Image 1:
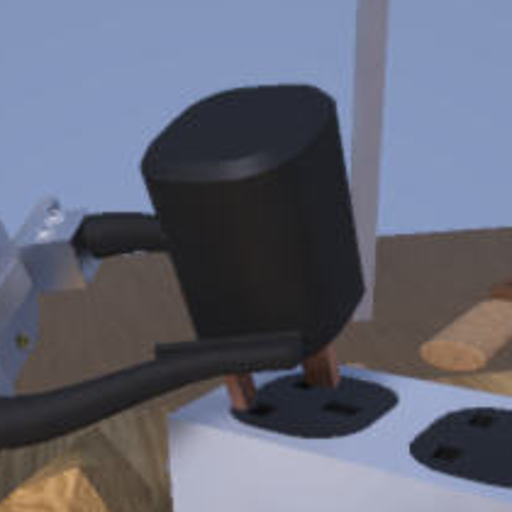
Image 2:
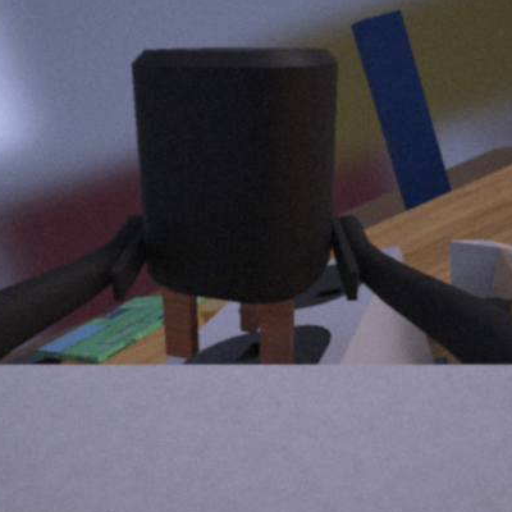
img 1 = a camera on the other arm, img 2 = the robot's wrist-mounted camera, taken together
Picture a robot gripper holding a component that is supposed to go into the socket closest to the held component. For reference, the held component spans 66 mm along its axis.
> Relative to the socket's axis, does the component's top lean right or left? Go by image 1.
Left
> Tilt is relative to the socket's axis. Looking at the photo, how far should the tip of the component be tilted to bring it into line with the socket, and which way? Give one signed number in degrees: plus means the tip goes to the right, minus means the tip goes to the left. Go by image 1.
-11°
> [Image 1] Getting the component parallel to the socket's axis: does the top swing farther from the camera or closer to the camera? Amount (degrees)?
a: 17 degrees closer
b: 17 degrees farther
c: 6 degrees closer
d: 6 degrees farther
b
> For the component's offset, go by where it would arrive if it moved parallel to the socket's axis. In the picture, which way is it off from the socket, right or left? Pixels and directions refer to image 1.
left
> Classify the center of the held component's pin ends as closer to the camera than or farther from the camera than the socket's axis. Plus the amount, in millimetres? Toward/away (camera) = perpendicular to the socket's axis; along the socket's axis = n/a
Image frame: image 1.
Closer, 2.4 mm
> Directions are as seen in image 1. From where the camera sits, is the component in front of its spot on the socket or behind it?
in front
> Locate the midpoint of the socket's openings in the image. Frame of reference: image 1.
[315, 402]
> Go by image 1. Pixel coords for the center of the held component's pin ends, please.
[297, 379]
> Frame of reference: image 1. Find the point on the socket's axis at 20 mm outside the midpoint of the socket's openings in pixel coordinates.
[316, 327]
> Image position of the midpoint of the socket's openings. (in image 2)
[242, 364]
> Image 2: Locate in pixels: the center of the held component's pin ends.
[243, 340]
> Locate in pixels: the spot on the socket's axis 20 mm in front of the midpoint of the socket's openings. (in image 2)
[215, 289]
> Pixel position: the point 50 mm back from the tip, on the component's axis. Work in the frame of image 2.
[239, 127]
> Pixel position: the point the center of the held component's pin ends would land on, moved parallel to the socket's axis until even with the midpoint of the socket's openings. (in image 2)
[253, 368]
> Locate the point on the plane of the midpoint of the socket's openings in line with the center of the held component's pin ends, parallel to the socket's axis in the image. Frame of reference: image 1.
[296, 406]
